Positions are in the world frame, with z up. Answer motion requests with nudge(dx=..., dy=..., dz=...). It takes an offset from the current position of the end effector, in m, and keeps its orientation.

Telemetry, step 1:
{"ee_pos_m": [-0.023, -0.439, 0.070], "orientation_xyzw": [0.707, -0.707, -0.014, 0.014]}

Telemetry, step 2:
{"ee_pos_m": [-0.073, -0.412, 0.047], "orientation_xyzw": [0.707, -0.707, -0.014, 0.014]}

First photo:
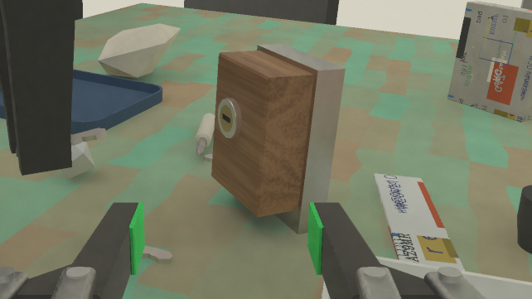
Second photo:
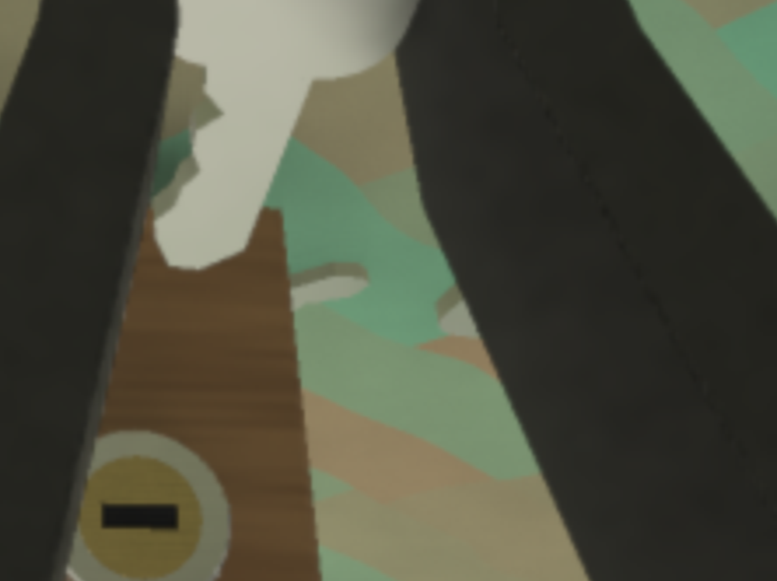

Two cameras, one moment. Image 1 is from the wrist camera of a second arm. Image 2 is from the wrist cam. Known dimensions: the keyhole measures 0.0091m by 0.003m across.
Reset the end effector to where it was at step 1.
nudge(dx=0.050, dy=-0.027, dz=0.023)
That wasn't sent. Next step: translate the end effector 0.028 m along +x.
nudge(dx=0.028, dy=0.000, dz=0.000)
